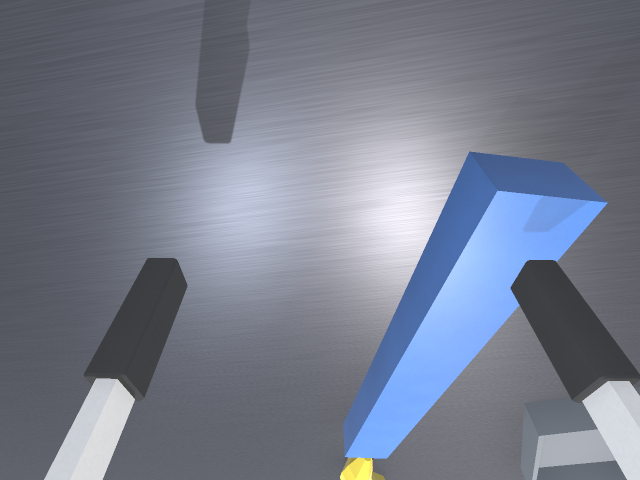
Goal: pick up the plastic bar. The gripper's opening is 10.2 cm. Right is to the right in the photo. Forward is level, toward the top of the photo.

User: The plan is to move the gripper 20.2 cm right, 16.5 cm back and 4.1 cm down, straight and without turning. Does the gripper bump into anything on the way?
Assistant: Yes.
